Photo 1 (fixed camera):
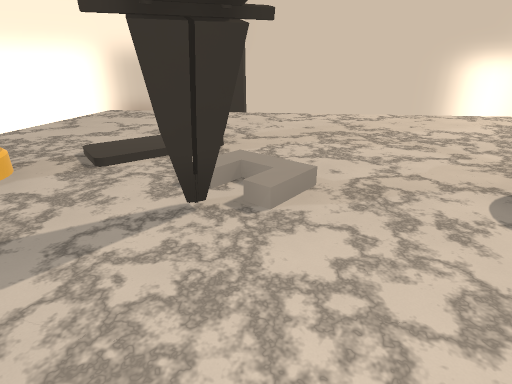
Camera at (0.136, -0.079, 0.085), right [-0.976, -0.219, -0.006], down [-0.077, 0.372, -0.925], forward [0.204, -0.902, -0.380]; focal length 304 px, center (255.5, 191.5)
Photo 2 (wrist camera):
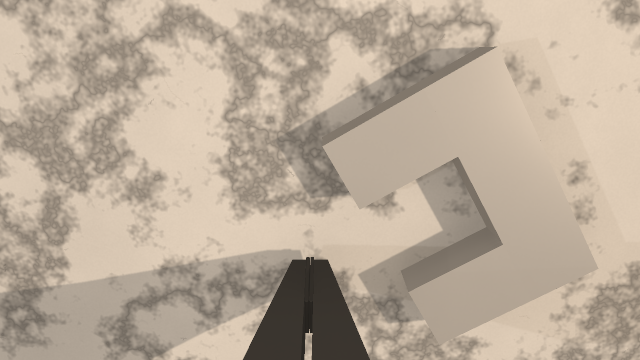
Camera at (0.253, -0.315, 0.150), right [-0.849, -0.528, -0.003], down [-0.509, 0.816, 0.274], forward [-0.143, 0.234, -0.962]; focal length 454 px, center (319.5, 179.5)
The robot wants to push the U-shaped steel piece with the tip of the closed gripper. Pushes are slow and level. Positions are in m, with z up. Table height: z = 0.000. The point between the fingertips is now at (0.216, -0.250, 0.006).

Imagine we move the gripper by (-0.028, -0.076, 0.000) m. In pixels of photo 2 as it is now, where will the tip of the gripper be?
(510, 131)

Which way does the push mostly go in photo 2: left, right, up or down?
right

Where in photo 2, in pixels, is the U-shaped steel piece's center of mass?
(469, 196)

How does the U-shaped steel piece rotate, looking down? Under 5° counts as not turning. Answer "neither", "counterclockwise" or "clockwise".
clockwise
